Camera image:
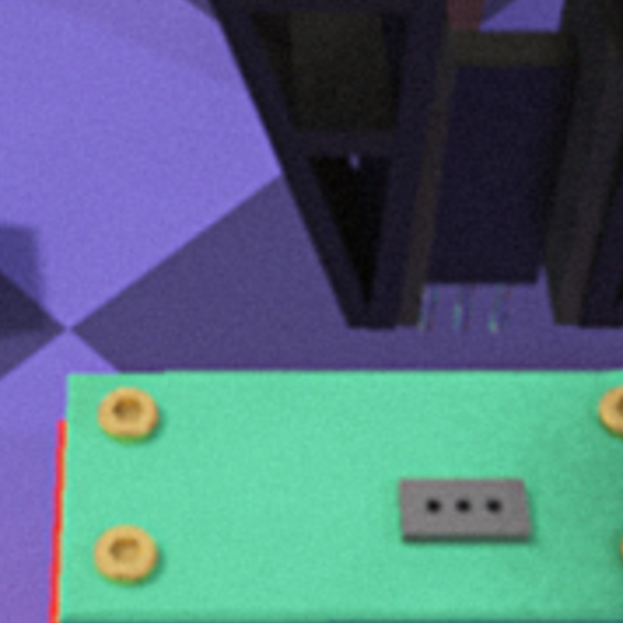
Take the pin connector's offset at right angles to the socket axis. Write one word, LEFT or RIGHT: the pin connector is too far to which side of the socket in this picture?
LEFT

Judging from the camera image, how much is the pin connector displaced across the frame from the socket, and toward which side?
3.1 mm toward the left

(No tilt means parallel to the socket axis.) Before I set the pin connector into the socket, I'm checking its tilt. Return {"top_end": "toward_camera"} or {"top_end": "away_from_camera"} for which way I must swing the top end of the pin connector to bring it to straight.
{"top_end": "toward_camera"}

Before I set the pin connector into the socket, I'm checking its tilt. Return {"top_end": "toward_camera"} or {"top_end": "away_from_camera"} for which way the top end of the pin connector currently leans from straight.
{"top_end": "away_from_camera"}

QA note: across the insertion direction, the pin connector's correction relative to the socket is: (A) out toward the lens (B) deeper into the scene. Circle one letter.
B

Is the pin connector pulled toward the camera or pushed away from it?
pulled

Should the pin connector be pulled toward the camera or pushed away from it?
pushed
